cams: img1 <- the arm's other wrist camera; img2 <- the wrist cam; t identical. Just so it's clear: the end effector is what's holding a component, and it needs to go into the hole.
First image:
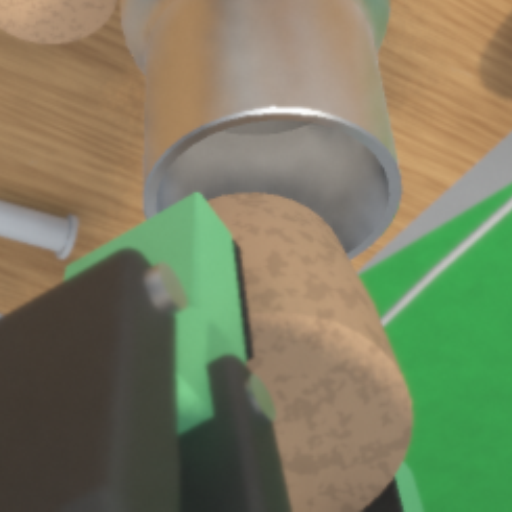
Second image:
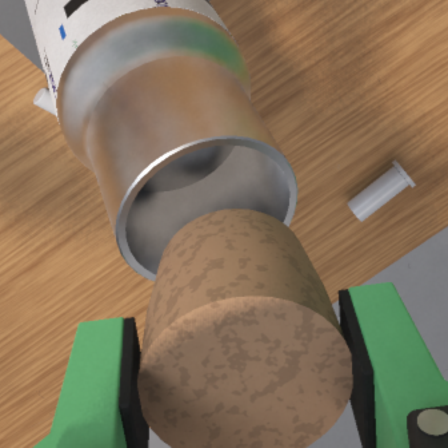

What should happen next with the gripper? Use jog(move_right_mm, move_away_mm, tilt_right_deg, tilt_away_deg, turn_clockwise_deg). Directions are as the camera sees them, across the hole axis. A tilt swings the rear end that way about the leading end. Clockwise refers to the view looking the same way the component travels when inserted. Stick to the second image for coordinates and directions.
jog(0.5, -6.0, 11, 13, 0)
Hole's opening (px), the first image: (273, 202)
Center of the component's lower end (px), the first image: (245, 279)
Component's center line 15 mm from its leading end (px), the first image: (254, 348)
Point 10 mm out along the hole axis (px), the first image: (278, 257)
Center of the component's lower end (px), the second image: (233, 272)
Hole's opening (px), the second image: (210, 216)
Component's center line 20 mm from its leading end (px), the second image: (241, 341)
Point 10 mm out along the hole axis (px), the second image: (225, 249)
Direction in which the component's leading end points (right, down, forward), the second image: [-0.09, -0.40, 0.91]
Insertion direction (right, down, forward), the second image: [-0.33, -0.51, 0.79]
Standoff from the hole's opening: 11 mm
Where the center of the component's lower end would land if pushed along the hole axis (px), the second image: (216, 236)
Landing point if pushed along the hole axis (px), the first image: (241, 221)
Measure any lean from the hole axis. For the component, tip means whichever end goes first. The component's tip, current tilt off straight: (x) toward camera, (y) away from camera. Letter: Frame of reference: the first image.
y
